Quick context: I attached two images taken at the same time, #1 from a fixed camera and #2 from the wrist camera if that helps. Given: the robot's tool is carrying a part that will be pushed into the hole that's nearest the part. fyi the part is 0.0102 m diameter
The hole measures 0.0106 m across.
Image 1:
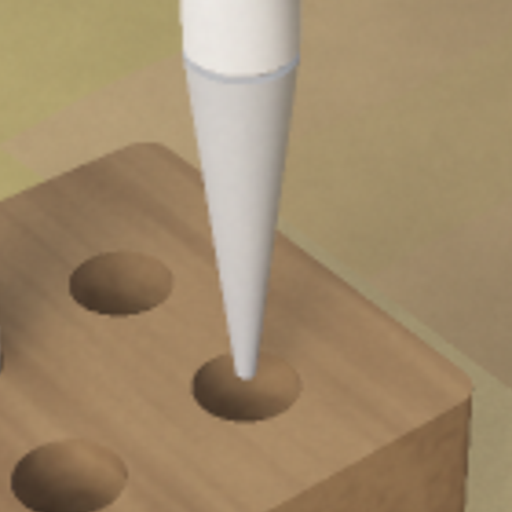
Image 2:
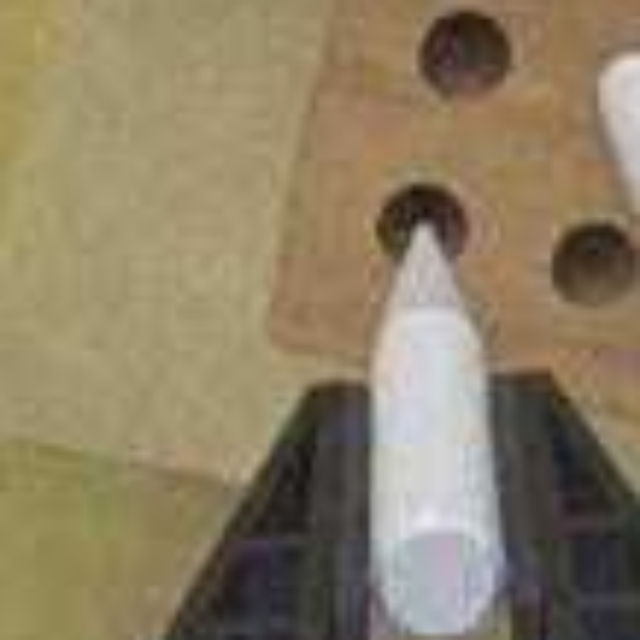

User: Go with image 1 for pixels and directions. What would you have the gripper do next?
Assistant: It's lined up and straight, so push it straight in.
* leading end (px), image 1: (246, 371)
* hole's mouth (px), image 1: (246, 385)
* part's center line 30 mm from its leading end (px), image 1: (242, 113)
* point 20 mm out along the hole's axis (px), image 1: (244, 220)
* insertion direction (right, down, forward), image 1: [-0.06, 0.79, 0.61]
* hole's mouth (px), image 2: (422, 228)
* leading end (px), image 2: (423, 233)
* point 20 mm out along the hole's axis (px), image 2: (425, 289)
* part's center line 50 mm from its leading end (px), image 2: (431, 415)
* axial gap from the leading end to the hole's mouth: 1.7 mm
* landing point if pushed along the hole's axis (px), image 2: (423, 229)
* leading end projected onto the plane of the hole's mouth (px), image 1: (246, 385)
